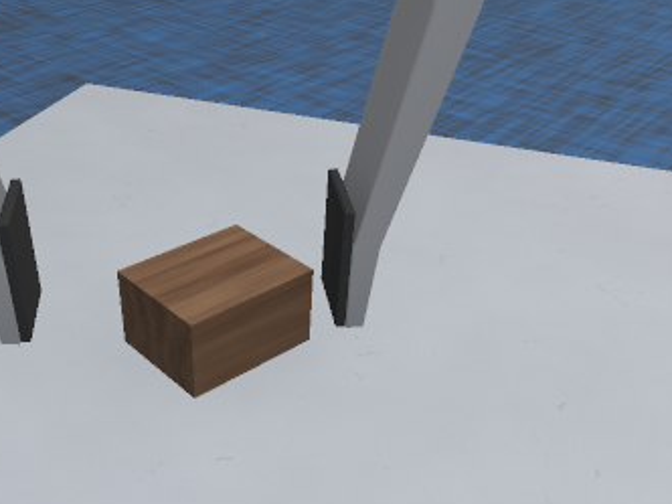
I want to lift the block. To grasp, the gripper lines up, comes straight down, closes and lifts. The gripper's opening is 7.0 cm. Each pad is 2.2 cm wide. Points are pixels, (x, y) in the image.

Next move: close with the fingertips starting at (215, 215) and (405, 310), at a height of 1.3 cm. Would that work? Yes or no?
No
